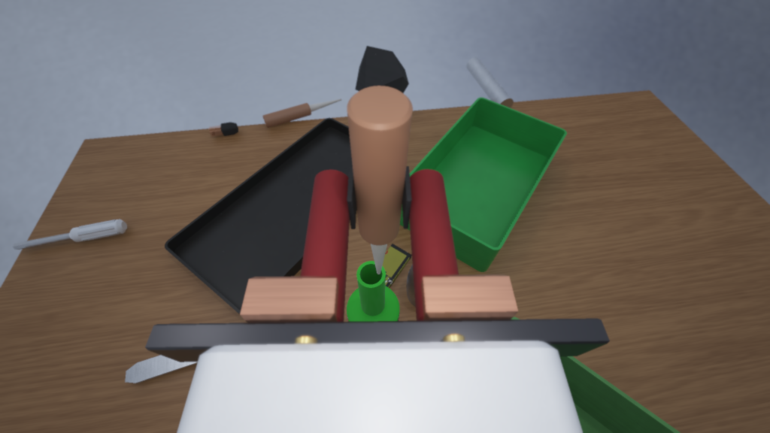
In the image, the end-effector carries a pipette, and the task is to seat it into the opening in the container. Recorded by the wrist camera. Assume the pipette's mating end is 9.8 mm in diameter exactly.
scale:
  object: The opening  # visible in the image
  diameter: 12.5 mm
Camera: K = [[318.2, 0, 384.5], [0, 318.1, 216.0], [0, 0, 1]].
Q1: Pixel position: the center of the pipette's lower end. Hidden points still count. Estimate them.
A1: (378, 272)
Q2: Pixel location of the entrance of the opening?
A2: (371, 274)
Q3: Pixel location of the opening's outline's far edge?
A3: (370, 263)
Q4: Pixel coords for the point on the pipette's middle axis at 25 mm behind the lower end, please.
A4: (378, 252)
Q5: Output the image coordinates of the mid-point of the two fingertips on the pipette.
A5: (379, 182)
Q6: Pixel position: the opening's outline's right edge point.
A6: (382, 273)
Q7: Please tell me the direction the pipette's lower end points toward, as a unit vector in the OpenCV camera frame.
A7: [-0.02, 0.54, 0.84]
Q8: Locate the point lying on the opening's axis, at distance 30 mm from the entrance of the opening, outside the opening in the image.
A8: (369, 247)
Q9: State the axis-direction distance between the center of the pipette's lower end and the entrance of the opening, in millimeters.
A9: 4.2
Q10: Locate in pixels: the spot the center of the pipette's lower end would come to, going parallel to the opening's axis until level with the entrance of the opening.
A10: (378, 276)
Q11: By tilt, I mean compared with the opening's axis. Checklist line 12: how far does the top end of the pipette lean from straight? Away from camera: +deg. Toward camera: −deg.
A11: -2°
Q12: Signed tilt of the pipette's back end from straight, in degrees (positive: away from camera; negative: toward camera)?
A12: -2°
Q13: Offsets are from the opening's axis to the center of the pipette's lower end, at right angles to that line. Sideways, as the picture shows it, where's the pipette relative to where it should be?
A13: Too far right
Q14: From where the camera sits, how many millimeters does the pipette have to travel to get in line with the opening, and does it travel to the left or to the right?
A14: 4.3 mm, to the left
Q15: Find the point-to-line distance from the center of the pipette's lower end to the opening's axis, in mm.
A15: 4.5
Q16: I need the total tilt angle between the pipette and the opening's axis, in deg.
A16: 2
